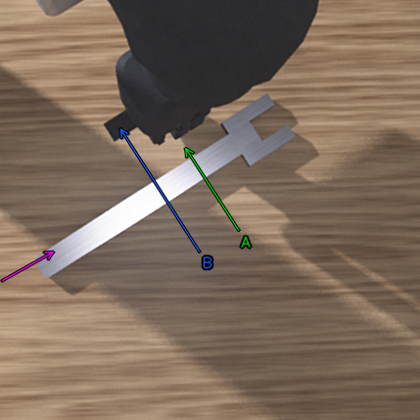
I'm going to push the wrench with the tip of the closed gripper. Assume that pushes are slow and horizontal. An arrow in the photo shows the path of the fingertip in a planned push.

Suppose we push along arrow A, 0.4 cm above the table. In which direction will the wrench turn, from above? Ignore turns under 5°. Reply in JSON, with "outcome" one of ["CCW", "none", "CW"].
{"outcome": "CCW"}
